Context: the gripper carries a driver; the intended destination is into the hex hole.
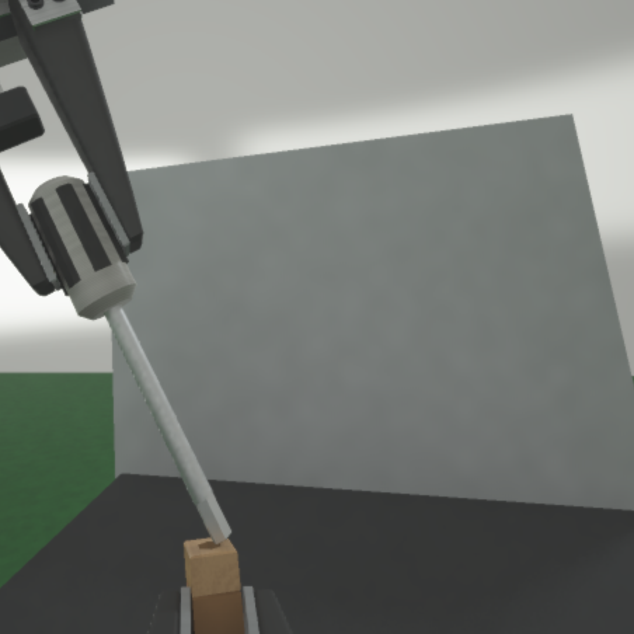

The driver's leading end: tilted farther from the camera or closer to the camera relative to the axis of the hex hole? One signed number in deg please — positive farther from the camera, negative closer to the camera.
+3

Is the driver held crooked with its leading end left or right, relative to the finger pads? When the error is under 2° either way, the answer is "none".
none

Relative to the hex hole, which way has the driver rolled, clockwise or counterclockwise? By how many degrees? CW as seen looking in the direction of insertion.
Hard to tell from this view: somewhere between 19° clockwise and 12° counterclockwise. I'd look again from closer, or from another side.

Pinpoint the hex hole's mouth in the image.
(209, 545)

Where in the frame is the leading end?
(223, 538)

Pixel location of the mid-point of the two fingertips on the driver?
(92, 268)

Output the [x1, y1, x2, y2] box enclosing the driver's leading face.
[214, 531, 232, 545]

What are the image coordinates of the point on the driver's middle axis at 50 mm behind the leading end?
(133, 352)

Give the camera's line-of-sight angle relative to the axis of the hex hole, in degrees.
75°

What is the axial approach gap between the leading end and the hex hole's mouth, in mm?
1.1 mm

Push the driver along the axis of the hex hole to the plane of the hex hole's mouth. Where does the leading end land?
(223, 543)
